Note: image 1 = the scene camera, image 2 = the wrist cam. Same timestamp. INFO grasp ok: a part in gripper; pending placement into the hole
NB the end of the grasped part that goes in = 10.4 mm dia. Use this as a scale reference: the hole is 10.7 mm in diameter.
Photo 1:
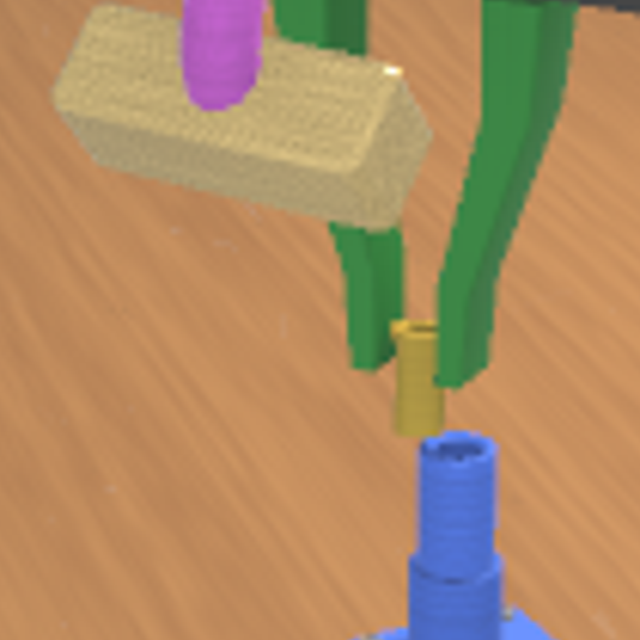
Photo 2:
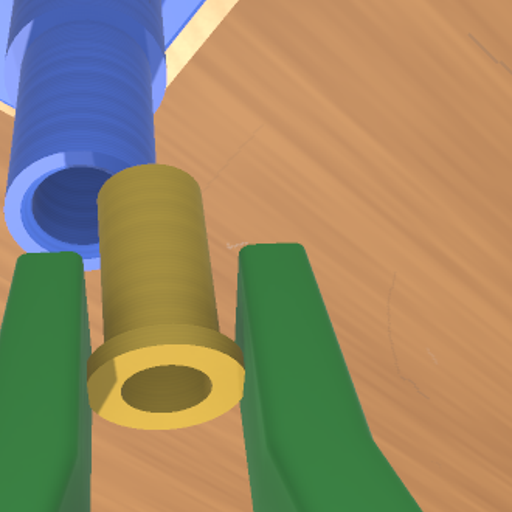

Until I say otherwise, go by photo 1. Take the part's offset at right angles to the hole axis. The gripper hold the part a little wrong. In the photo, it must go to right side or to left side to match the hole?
Right side
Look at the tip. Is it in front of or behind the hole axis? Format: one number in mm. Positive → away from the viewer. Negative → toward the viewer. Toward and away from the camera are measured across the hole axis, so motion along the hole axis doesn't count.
-0.8
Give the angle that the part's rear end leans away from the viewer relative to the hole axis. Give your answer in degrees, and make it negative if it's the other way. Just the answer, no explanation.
+9
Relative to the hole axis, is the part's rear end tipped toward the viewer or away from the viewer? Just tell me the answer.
Away
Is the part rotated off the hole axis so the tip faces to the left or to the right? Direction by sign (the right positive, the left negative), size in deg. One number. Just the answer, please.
-3
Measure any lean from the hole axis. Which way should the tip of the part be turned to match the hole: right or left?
Right
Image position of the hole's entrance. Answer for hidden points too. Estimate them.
(457, 447)
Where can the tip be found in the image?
(417, 432)
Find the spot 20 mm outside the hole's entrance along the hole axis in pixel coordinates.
(459, 357)
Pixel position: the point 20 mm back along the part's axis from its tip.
(423, 337)
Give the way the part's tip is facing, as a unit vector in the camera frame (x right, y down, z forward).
[-0.08, 0.96, 0.26]
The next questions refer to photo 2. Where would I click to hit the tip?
(149, 200)
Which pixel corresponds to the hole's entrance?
(81, 213)
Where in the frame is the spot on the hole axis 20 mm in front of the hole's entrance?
(77, 354)
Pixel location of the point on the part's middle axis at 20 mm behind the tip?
(164, 371)
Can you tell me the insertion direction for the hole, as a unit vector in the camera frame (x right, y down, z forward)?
[-0.03, -0.67, 0.74]
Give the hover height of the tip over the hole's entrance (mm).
3.7 mm
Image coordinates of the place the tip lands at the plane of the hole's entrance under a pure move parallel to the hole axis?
(148, 177)
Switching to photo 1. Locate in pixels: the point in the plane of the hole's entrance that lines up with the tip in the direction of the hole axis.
(417, 448)
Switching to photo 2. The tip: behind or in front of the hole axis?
In front
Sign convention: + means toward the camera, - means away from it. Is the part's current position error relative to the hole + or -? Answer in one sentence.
The error is +.
